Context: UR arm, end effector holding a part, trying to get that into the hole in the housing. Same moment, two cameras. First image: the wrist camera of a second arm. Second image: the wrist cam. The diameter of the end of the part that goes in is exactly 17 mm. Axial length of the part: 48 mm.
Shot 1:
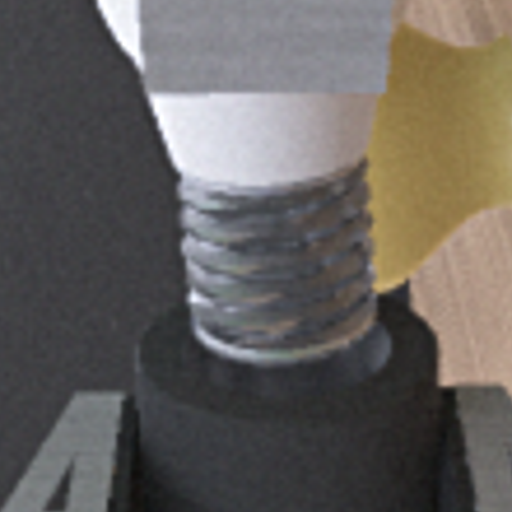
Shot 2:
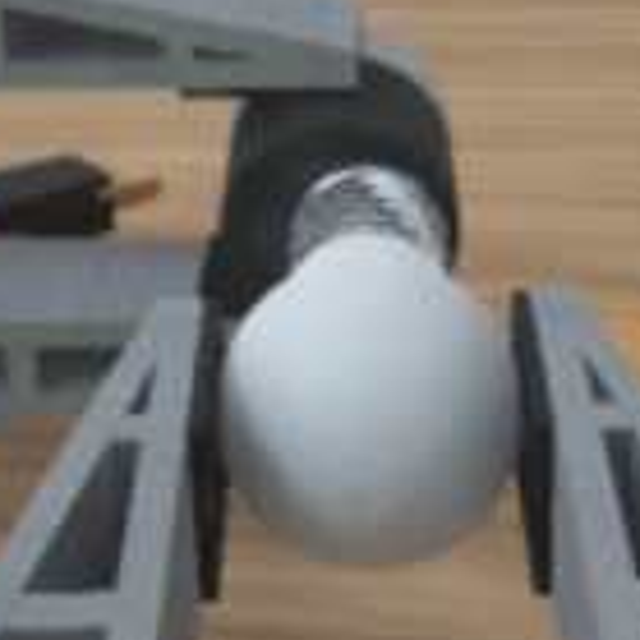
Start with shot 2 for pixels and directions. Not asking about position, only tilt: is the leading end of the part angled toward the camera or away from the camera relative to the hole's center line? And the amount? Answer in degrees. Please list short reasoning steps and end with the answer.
Leading end at [369, 233]
30 mm back along its center line: [369, 381]
If it were straight, that would be at [372, 394]
The difference has a component of 12.8 px toward the camera
At about 9.28 px/mm, that's 12.8 / 9.28 = 1.4 mm
Its back end leans asin(1.4 / 30) = 3° that way, so its leading end points away from the camera
So: 3° away

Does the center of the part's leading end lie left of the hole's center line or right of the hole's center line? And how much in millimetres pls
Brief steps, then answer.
Leading end at [369, 233], hole at [339, 232]
Gap along the axis ≈ 0.5 mm
Pushed straight in, it lands at [368, 231]
Its miss has a component of 29.4 px right
Scale that way ≈ 9.19 px/mm
Offset = 29.4 / 9.19 = 3.2 mm
So: 3.2 mm right

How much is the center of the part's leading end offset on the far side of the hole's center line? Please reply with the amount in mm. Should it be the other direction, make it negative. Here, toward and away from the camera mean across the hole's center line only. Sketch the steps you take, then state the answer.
Shot 2: leading end at [369, 233], hole at [339, 232]
Shot 1: leading end at [284, 321], hole at [287, 344]
Let g be the gap along the axis, d the offset away from shot 2's camera, and s the offset to the right in shot 2
s ≈ 3.2 mm
In shot 2 it looks 0.0 mm out along the axis: 0.49 g + 0.87 d - 0.02 s = 0.0
In shot 1 it looks 2.0 mm out along the axis: 0.88 g - 0.01 d + 0.48 s = 2.0
Solving: g = 0.5 mm, d = -0.2 mm
So: -0.2
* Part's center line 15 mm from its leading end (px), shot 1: [272, 166]
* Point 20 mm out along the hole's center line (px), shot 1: [280, 130]
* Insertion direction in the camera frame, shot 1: [0.04, 0.95, 0.32]
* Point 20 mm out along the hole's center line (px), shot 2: [338, 333]
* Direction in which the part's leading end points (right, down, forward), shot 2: [0.04, -0.30, 0.95]
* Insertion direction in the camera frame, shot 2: [0.03, -0.35, 0.94]
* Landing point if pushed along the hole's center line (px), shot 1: [284, 326]
